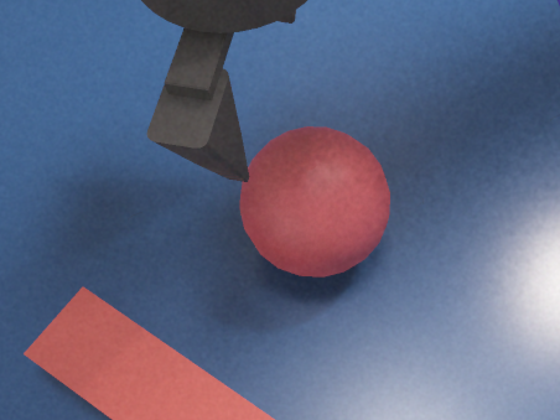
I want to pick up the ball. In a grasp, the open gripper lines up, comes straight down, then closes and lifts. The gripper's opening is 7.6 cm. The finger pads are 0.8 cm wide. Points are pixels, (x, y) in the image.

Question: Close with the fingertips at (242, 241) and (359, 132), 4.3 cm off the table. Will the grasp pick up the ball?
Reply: Yes.
